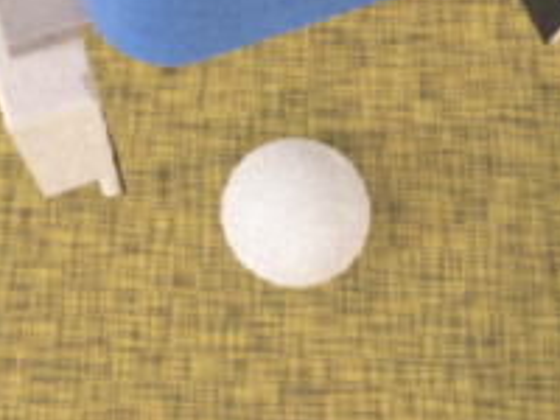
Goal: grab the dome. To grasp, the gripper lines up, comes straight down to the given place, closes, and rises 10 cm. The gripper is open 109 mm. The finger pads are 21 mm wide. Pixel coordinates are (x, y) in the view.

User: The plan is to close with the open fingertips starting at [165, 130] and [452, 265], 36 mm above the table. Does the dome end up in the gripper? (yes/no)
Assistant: no
